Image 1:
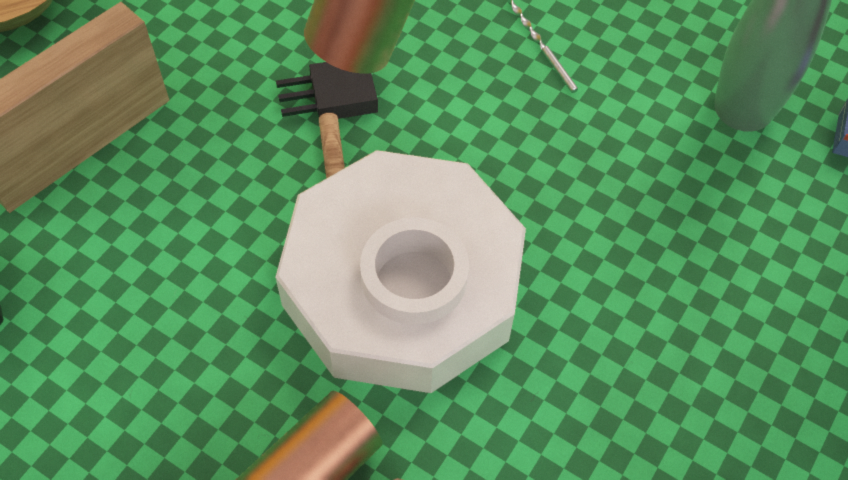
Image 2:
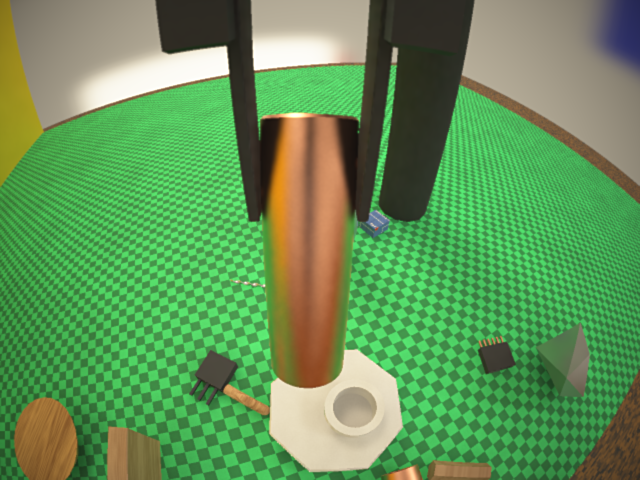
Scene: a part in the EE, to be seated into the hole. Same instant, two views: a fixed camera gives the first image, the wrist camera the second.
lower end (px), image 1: x=347, y=43
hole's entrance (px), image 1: x=414, y=263
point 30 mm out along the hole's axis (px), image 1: x=415, y=219
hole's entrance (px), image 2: x=355, y=406
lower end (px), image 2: x=307, y=362
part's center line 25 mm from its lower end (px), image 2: x=307, y=306
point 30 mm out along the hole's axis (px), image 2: x=362, y=394
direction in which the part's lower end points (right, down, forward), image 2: [-0.02, 0.94, 0.34]
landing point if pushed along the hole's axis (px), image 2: x=308, y=414
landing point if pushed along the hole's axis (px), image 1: x=359, y=211
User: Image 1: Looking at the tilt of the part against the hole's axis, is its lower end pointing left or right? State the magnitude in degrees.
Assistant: 21° left
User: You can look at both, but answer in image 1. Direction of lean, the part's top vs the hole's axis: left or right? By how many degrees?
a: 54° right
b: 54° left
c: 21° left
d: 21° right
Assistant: d
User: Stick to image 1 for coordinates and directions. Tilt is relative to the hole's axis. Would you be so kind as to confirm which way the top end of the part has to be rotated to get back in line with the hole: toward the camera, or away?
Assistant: Toward
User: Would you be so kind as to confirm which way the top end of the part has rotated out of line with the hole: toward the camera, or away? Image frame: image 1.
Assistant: Away
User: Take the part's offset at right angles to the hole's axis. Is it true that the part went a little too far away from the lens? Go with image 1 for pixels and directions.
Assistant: Yes
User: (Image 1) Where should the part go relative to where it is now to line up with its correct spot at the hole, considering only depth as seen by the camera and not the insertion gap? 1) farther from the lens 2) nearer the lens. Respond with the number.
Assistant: 2
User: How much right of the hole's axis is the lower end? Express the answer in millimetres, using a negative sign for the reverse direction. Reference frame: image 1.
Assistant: -20
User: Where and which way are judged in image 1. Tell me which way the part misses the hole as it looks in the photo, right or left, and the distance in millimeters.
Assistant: Left, 20 millimeters
